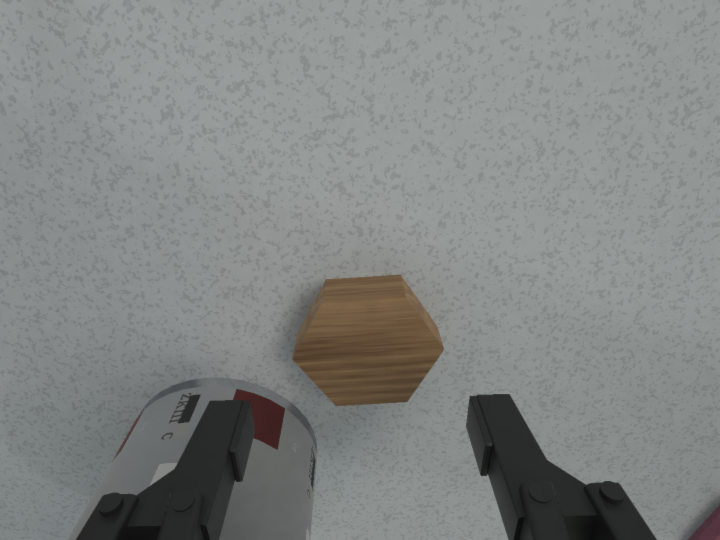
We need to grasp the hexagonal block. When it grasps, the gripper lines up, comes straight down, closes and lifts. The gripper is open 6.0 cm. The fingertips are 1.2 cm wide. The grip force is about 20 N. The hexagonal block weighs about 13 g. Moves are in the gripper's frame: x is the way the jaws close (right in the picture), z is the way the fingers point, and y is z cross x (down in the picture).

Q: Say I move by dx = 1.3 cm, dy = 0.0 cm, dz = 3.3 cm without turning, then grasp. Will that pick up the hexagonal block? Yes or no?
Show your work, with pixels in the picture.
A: Open fingertips: (310, 343) and (484, 340)
Their height above the table: 0.5 cm
Way in: a finger hits the hexagonal block at (309, 370).
Answer: No

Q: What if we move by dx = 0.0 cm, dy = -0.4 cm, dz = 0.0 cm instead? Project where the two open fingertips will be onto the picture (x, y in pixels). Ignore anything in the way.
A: (251, 403) and (468, 398)

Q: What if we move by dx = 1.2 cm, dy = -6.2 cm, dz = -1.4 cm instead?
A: (261, 223) and (576, 216)

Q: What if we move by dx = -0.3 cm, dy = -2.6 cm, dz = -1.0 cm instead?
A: (217, 363) and (474, 358)

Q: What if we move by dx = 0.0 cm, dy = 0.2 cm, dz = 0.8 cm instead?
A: (258, 399) and (460, 394)

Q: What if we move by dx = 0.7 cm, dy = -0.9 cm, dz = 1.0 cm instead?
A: (280, 366) and (486, 361)
